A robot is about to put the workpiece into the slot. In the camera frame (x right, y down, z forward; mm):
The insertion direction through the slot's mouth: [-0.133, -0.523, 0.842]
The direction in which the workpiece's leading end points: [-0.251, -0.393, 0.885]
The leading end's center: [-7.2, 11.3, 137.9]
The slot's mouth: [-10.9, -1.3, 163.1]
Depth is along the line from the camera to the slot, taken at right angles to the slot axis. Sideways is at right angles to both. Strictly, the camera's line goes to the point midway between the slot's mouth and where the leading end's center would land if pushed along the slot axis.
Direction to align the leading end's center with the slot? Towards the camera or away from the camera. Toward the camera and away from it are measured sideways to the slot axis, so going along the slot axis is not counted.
Away
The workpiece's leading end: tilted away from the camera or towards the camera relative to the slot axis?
Away
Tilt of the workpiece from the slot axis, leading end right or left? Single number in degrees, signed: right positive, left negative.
-8
